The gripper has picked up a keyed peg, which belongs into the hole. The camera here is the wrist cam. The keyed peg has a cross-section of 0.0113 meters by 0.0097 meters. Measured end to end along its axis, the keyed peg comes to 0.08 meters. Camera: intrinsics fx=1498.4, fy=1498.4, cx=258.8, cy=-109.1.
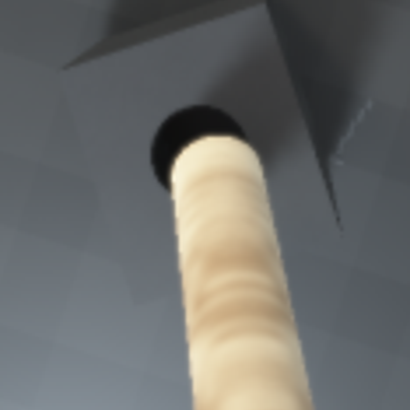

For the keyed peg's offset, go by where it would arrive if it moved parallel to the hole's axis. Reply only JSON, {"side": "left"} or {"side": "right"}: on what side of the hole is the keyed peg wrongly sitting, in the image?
{"side": "right"}
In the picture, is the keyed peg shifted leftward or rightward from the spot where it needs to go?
It's shifted rightward.
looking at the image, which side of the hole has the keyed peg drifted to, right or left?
right
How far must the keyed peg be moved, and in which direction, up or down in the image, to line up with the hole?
1 mm up
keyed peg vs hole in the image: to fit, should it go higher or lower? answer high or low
high
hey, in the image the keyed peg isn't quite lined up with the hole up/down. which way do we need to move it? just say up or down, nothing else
up
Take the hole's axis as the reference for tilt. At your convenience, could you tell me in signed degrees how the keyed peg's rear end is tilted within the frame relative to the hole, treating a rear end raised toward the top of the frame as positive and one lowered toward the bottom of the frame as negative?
-19°
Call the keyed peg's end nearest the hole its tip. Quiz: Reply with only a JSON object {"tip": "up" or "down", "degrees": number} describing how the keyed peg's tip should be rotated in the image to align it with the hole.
{"tip": "down", "degrees": 19}
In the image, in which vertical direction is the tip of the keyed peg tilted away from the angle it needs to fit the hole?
Up
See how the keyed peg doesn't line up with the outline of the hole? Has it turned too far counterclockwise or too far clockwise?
clockwise
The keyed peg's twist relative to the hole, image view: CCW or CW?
CW
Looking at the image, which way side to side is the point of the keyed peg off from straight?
Left
